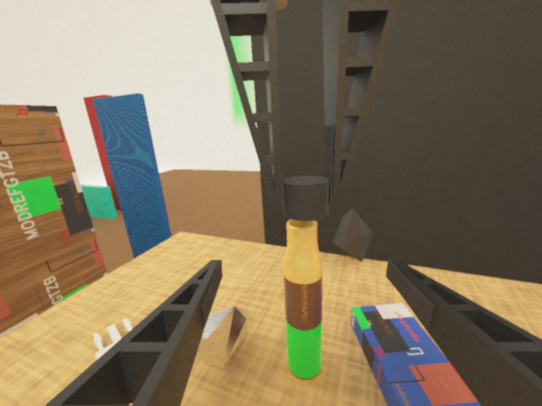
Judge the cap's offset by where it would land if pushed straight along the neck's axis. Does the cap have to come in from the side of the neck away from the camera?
No
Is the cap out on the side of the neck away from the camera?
No
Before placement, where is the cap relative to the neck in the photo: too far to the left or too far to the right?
It's too far to the right.
